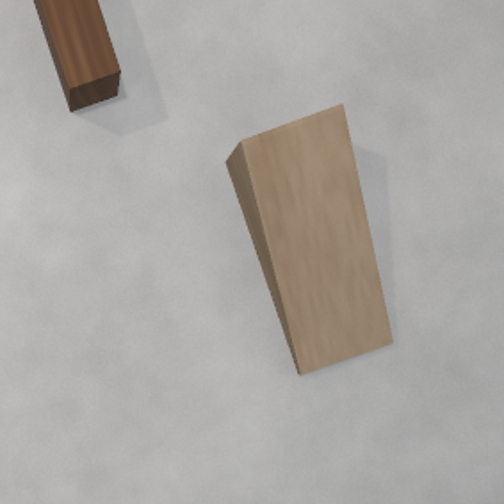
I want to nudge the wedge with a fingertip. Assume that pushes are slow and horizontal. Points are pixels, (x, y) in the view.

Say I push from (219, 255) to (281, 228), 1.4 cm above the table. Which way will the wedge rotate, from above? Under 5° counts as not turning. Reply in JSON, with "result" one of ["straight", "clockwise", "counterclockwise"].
{"result": "straight"}
